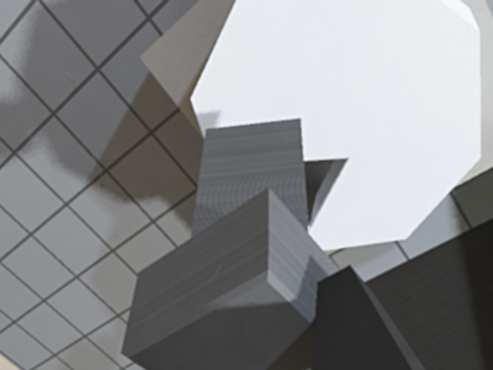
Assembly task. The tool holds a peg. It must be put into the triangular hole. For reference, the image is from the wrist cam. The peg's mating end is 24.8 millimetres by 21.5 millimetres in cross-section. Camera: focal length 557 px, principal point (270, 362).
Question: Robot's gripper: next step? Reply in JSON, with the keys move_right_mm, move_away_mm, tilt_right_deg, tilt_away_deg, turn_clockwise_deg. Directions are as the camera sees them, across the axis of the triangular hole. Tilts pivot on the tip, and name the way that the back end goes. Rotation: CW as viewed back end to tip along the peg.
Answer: {"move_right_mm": 16.7, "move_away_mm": 14.2, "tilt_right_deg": -11, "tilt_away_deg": -5, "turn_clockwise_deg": -1}
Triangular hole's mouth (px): (305, 185)
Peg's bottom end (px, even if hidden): (256, 146)
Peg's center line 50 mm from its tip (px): (253, 273)
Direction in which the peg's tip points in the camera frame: [0.00, -0.78, 0.62]
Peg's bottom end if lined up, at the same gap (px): (299, 212)
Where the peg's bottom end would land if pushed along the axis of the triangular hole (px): (267, 122)
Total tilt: 12 deg
